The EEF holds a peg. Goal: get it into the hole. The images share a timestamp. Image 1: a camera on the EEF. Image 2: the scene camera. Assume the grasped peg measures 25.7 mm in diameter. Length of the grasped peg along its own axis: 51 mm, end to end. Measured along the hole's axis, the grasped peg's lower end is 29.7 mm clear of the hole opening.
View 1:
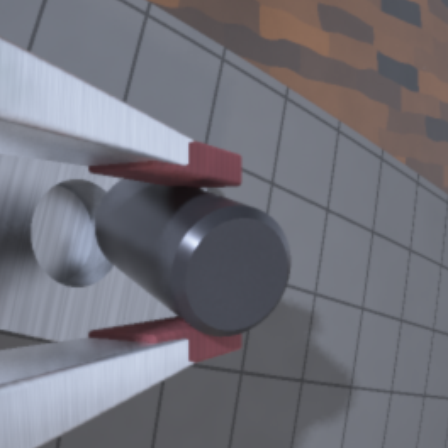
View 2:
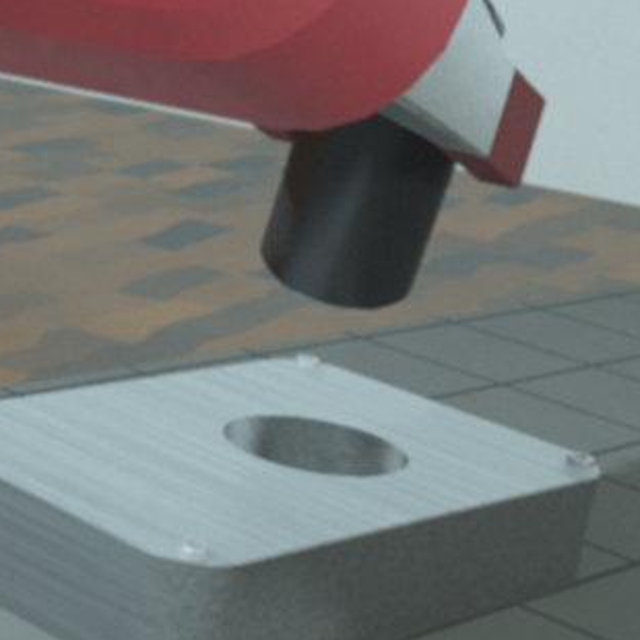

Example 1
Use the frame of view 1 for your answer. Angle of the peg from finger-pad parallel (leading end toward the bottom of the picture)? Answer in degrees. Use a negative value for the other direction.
-13
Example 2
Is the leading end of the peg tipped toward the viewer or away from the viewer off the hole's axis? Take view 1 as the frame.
Away
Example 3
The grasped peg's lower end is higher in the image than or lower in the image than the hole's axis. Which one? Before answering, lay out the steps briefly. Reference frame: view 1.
Leading end at x=140, y=222, hole at x=78, y=233
Gap along the axis ≈ 29.7 mm
Pushed straight in, it lands at x=79, y=225
Its miss has a component of 7.5 px toward the top of the picture
Scale that way ≈ 3.48 px/mm
Offset = 7.5 / 3.48 = 2.2 mm
Final answer: Higher
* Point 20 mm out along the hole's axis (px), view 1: x=118, y=231
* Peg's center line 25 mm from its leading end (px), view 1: x=181, y=244
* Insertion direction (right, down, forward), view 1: [-0.75, 0.00, 0.67]
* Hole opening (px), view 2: x=314, y=444
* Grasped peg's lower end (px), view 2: x=333, y=273
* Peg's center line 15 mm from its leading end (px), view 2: x=358, y=198
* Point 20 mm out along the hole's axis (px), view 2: x=335, y=332
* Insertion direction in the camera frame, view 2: [-0.10, 0.95, 0.30]
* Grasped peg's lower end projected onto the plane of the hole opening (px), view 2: x=303, y=441
